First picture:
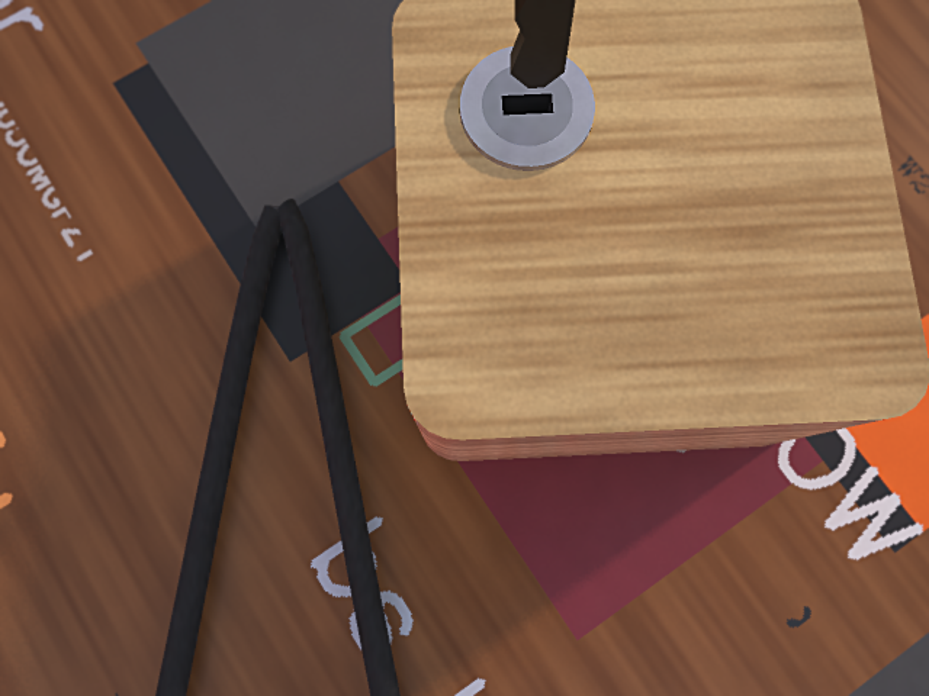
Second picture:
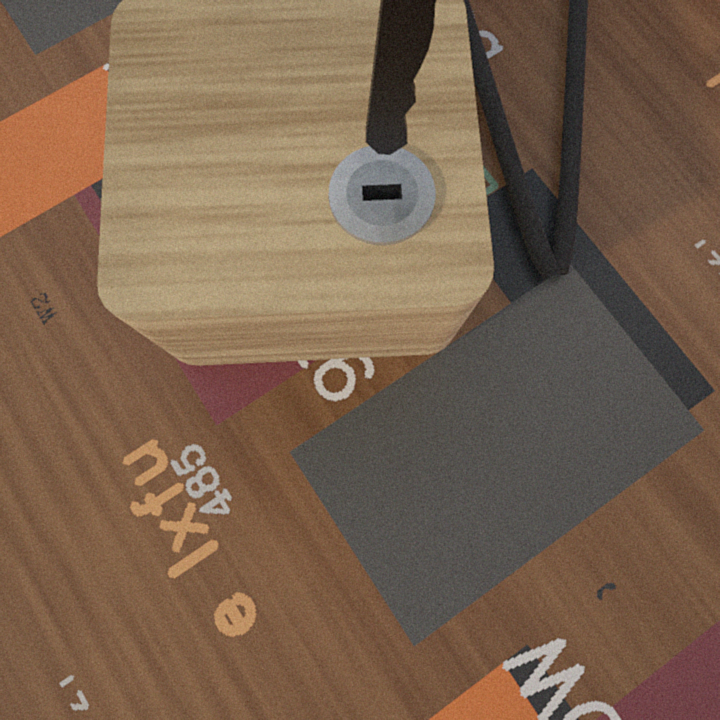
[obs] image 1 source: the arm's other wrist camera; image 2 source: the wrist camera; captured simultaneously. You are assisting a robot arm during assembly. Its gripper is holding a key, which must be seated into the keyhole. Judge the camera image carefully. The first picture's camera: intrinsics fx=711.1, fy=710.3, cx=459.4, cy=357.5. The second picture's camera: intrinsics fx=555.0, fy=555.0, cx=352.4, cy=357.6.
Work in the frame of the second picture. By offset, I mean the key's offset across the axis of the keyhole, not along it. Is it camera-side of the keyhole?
No.
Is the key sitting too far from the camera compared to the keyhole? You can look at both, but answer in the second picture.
Yes
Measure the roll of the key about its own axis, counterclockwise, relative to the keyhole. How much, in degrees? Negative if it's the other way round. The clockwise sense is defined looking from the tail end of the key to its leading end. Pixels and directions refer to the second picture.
-3
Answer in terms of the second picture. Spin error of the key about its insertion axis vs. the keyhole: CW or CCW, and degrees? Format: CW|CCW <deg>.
CW 3
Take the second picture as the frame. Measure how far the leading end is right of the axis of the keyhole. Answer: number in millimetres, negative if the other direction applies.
-0.3
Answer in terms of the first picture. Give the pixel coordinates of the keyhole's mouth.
[527, 104]
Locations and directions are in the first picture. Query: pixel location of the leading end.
[535, 79]
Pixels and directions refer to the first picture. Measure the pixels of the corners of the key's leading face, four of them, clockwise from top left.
[527, 70], [543, 69], [543, 87], [528, 88]
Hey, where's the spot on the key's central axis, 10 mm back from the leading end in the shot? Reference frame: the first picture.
[540, 24]
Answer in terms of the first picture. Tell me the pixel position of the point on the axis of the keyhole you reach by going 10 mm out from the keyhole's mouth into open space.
[535, 58]
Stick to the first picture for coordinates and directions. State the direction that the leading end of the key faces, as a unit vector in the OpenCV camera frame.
[0.05, 0.21, 0.98]
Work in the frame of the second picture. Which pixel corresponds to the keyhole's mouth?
[382, 192]
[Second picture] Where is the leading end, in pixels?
[384, 147]
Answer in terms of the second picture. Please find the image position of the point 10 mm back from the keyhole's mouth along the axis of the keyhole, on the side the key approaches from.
[385, 159]
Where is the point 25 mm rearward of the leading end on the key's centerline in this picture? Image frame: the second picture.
[408, 16]
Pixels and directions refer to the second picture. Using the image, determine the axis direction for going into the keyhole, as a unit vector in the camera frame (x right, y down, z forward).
[0.00, 0.21, 0.98]
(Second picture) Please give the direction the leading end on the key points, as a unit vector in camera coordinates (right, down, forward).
[-0.05, 0.22, 0.97]
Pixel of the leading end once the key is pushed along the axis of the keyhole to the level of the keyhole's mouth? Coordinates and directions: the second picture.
[381, 179]
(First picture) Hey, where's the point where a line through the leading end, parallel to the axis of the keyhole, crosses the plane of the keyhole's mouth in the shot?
[528, 120]
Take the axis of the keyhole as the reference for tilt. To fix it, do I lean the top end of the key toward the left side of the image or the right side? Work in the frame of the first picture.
Right side
